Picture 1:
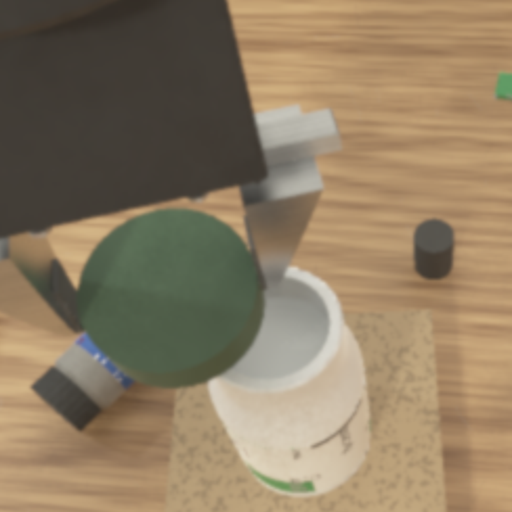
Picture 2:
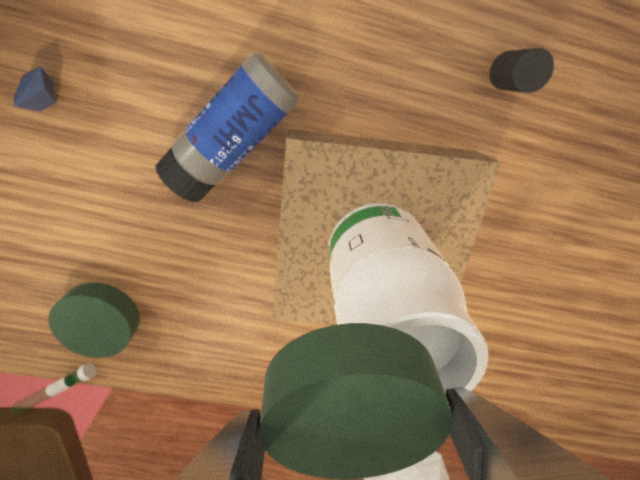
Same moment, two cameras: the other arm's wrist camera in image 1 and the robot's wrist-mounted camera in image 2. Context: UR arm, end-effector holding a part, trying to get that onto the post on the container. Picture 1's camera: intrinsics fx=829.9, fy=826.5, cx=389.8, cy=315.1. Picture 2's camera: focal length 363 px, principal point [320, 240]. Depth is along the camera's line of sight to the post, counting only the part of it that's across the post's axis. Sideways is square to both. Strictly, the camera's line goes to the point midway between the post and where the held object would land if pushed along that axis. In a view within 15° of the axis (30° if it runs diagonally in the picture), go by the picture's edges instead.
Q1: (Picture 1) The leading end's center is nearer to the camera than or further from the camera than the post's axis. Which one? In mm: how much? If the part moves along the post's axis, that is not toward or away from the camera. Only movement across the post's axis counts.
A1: 11 mm further
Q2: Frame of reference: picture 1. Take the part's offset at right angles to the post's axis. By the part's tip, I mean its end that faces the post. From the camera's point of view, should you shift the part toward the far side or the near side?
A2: The near side
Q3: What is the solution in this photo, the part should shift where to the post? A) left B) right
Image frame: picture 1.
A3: B
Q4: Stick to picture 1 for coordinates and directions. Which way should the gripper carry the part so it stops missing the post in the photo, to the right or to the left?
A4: It should carry it to the right.
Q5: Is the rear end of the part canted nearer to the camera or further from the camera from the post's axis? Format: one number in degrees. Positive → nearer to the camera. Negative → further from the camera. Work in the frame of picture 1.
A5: 8
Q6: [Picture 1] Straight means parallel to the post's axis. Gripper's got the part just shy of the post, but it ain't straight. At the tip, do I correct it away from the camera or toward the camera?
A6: Toward
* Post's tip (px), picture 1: [270, 325]
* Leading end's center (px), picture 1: [180, 307]
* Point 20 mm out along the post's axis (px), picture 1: [259, 290]
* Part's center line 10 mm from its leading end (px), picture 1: [171, 294]
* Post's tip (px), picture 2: [421, 369]
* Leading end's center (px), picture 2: [349, 381]
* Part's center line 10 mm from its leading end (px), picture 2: [353, 415]
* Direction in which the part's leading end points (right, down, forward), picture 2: [-0.04, -0.55, 0.83]
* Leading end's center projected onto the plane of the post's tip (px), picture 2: [346, 358]
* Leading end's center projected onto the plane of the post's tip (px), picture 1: [188, 323]
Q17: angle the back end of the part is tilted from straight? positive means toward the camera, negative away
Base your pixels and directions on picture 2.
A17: -8°
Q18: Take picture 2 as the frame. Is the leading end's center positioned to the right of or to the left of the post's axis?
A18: Left
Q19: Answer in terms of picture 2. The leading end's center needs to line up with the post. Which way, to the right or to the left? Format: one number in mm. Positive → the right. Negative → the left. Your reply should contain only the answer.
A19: 22
